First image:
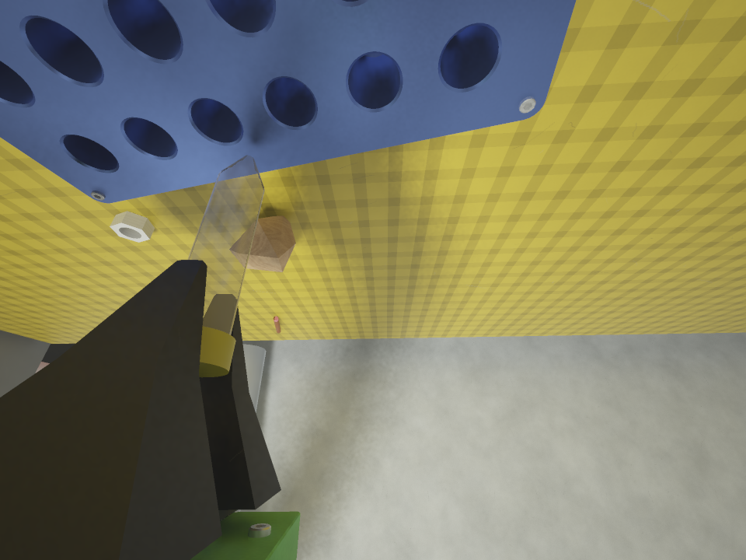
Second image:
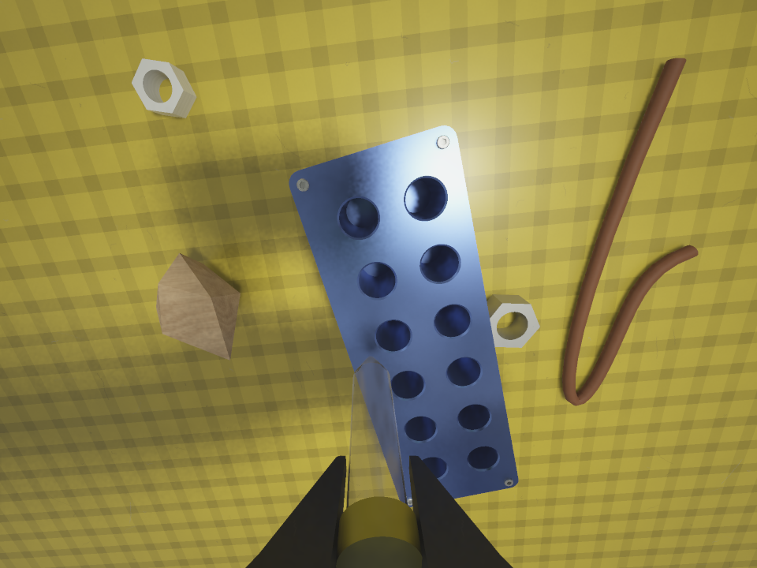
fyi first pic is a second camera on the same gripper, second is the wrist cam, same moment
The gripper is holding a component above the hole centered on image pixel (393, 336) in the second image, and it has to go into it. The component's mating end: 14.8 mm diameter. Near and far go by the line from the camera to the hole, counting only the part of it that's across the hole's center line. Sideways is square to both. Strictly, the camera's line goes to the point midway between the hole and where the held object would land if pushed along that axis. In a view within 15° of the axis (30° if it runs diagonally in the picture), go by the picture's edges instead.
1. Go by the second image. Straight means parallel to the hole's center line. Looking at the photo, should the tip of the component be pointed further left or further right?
It should be pointed further right.
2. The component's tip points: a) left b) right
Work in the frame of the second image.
a
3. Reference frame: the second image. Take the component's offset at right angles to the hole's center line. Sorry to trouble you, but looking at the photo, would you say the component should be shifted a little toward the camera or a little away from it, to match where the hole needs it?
toward
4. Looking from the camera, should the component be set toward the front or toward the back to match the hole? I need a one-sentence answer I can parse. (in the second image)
It should be set toward the front.
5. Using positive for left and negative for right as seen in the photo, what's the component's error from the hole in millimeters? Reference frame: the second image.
+11 mm
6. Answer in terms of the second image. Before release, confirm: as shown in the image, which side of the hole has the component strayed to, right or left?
Left
